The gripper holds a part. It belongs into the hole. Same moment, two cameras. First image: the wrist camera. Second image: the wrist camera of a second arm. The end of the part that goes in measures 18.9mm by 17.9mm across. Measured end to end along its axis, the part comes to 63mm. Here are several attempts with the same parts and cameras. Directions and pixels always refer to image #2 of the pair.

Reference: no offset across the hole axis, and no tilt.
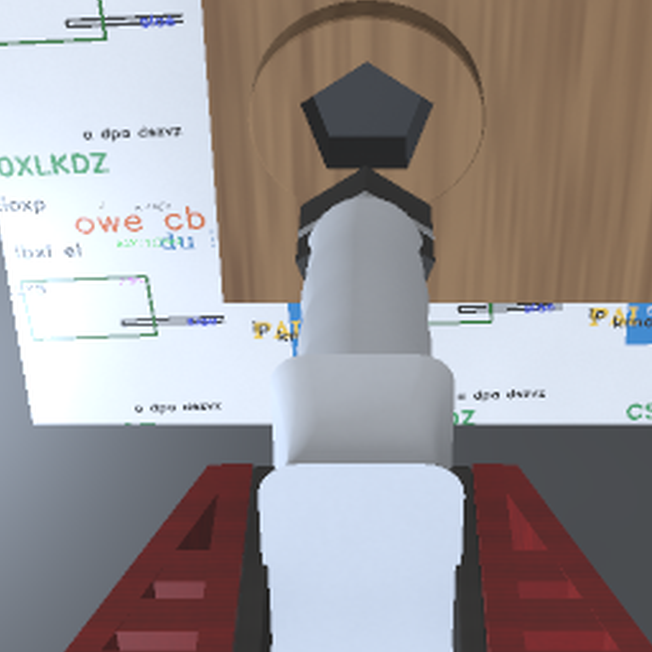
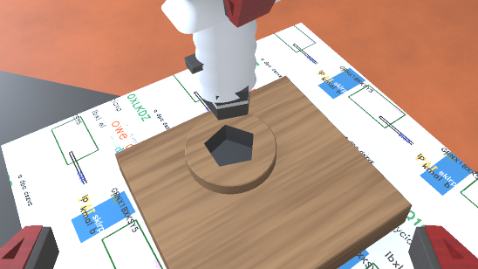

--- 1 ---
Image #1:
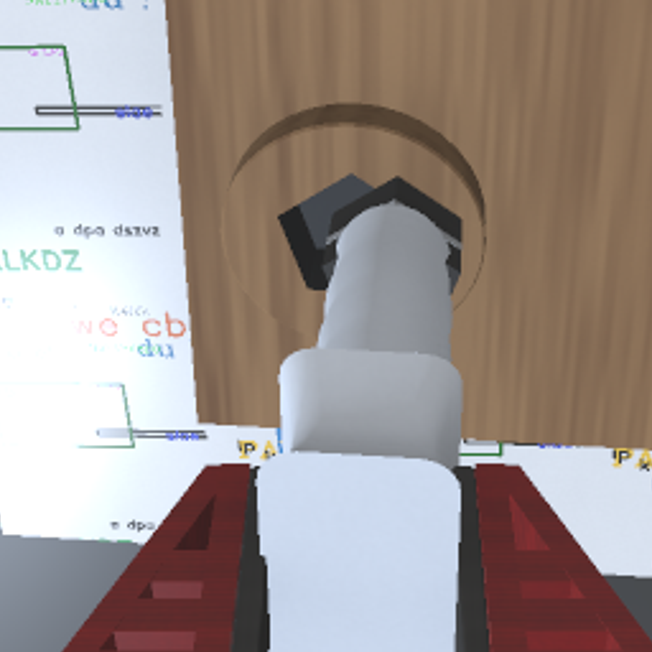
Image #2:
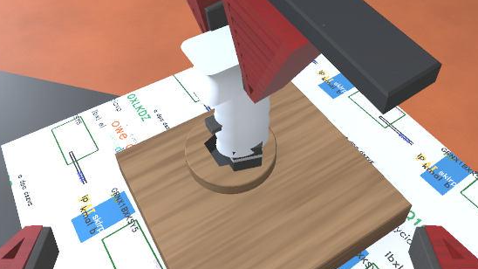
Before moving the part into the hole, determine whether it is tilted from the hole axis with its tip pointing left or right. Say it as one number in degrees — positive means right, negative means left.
0
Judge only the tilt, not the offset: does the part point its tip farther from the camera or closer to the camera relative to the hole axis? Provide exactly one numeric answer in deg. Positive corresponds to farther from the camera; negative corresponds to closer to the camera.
0
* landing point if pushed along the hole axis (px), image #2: (243,154)
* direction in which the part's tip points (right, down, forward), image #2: [0.02, 0.75, 0.66]

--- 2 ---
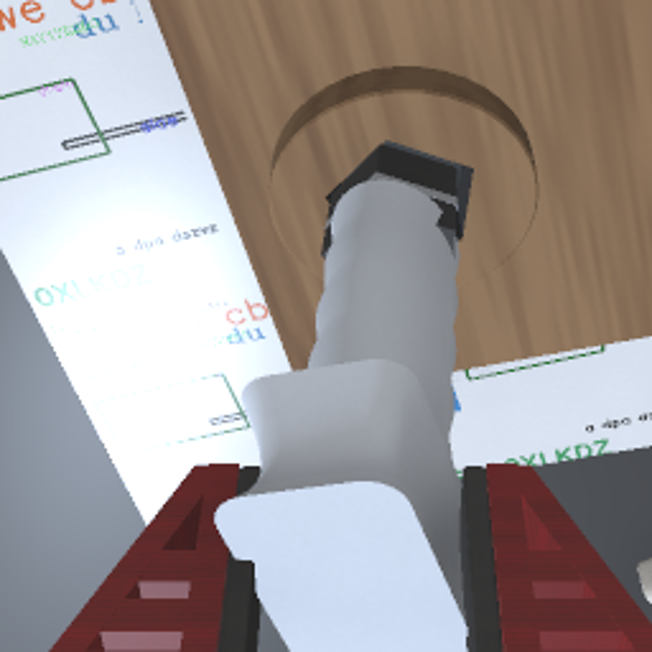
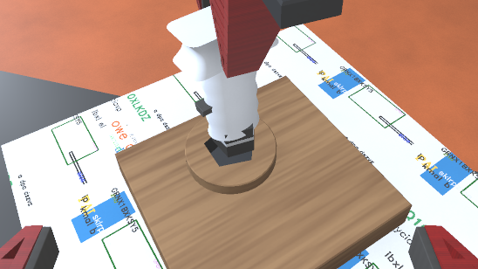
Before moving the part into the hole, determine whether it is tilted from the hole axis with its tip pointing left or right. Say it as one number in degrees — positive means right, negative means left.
3
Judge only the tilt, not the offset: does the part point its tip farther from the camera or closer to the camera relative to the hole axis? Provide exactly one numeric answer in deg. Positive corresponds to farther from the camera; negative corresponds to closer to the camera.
-5
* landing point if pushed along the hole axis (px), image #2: (235,142)
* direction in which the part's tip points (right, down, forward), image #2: [0.07, 0.81, 0.59]

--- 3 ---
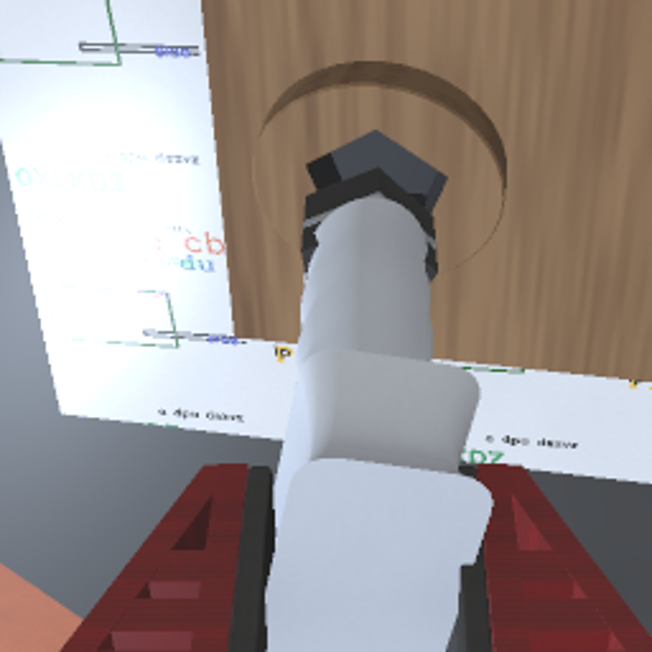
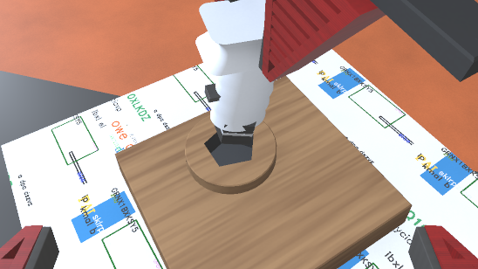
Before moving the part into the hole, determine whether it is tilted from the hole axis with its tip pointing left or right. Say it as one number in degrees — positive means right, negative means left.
-9
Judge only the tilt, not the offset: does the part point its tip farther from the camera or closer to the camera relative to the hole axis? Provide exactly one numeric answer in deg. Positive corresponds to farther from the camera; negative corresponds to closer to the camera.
5
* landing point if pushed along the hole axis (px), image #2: (235,142)
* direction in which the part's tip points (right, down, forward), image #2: [-0.14, 0.69, 0.71]
